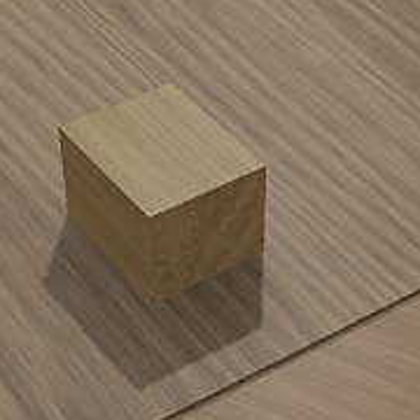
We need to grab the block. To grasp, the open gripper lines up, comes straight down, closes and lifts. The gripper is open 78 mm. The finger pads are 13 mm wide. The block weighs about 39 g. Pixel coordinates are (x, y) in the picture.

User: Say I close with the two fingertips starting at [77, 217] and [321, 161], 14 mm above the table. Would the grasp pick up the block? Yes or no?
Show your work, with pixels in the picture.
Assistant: Way in: clear.
The fingers overlap it by 19 mm from their tips.
Width at the pads: 42 mm
Once gripped, the pads press on it about 10° from head-on.
Weight: about 39 g
Center of mass: [162, 190], 1 mm horizontally from the middle of where it's gripped
The pads can hold that.
Answer: Yes
